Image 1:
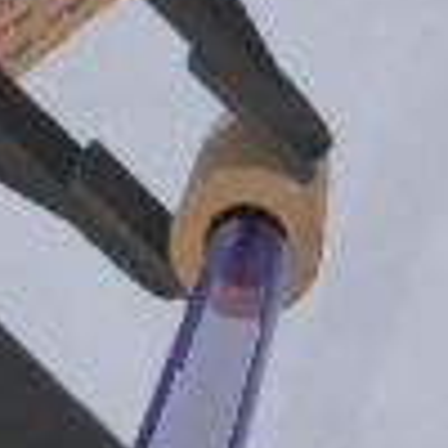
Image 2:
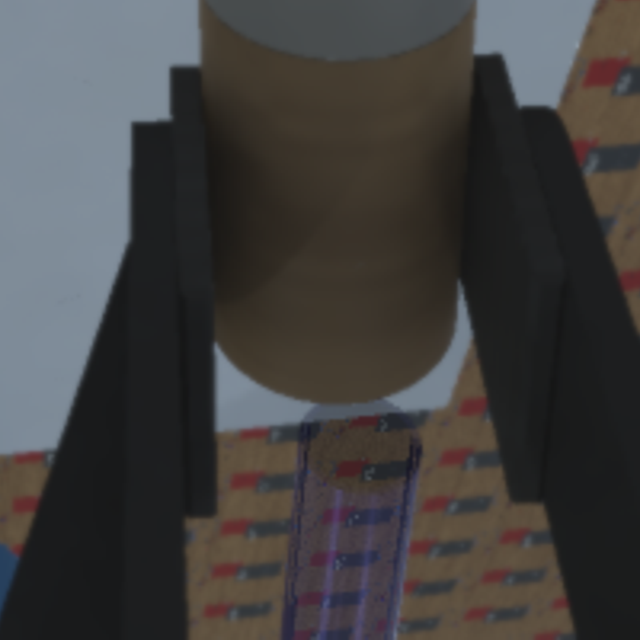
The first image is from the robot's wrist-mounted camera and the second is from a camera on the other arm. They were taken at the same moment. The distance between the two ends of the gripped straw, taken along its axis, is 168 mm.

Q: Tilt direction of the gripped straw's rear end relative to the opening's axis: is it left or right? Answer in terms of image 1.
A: left
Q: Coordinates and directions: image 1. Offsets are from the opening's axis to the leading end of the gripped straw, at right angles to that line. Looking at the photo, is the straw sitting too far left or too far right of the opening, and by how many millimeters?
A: Too far right, 1 mm
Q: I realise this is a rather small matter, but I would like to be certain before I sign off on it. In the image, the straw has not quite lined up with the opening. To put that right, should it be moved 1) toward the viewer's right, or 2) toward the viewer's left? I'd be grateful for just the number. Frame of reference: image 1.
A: 2
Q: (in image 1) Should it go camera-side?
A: No.
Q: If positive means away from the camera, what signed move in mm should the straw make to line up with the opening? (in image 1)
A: +2 mm
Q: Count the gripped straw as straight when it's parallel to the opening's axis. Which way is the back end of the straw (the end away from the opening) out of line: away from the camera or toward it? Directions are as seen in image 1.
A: Away from the camera
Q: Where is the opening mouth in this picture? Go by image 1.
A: (246, 246)
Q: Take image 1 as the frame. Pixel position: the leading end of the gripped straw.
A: (249, 259)
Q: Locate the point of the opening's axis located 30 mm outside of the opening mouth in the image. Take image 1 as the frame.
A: (229, 318)
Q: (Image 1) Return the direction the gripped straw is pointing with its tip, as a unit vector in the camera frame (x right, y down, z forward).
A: [0.07, -0.49, 0.87]
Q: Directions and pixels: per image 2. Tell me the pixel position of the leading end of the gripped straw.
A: (360, 442)
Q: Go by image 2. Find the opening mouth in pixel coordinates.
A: (330, 307)
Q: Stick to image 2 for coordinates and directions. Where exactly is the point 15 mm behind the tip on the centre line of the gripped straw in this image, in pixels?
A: (345, 568)
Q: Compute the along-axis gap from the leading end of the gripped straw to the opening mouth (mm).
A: 14
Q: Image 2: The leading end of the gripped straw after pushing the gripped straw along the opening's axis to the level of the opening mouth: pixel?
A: (364, 312)
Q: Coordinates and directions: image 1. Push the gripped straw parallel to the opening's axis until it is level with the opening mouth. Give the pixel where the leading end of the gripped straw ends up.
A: (256, 228)
